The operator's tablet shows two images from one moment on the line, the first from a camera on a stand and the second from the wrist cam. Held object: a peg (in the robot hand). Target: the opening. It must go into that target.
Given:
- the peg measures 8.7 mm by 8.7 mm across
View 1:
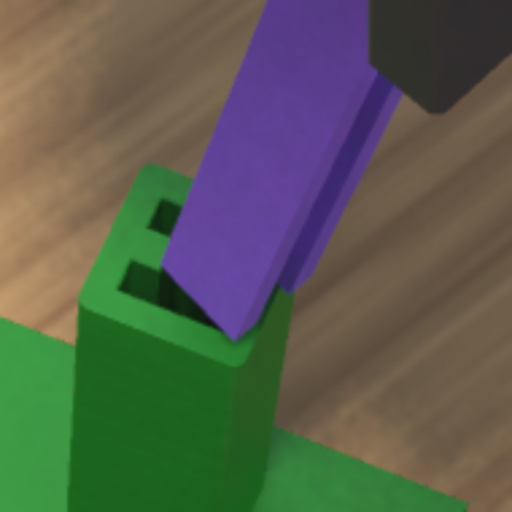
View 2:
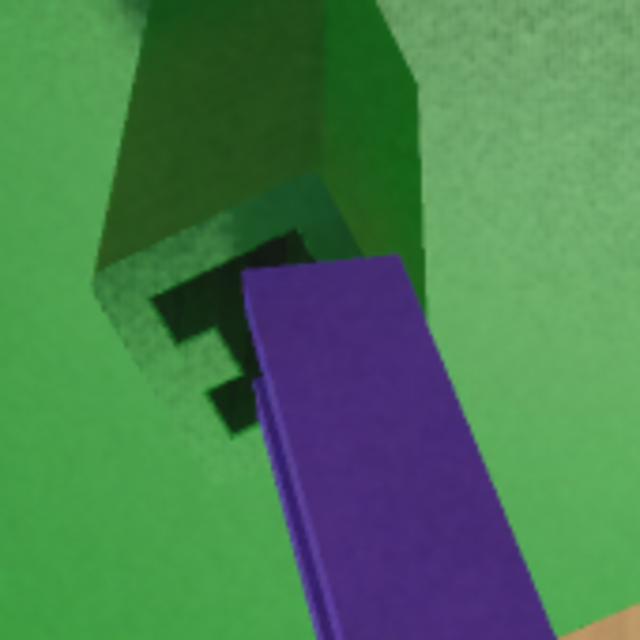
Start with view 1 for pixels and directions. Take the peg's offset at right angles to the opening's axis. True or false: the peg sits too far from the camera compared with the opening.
False
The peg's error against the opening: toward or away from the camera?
Toward
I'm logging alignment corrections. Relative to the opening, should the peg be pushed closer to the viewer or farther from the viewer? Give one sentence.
It should be pushed farther from the viewer.
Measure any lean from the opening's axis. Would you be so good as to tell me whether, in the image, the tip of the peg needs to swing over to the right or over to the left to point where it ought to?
It needs to swing 7° over to the right.
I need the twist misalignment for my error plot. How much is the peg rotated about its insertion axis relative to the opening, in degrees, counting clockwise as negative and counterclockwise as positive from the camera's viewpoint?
-23°
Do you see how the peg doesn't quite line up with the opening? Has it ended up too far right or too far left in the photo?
It's ended up too far right.
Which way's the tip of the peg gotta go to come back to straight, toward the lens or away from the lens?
Toward
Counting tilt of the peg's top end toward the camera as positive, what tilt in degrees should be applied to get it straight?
-4°
